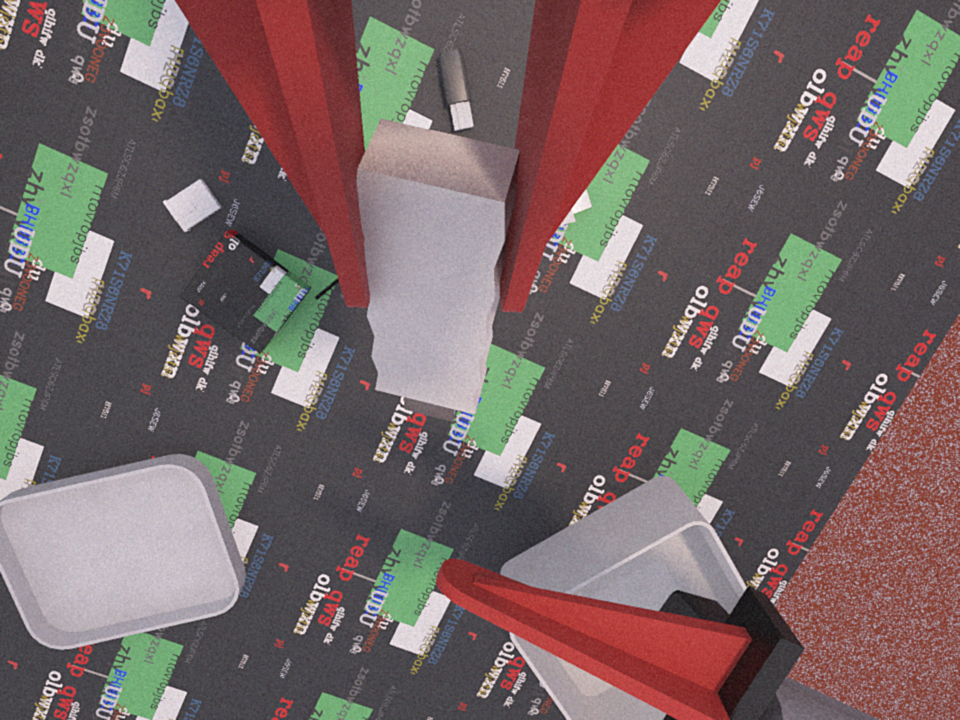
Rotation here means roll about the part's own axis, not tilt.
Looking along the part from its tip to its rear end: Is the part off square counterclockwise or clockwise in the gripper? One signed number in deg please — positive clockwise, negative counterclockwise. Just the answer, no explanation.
-14
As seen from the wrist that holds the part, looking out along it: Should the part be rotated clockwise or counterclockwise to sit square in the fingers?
counterclockwise
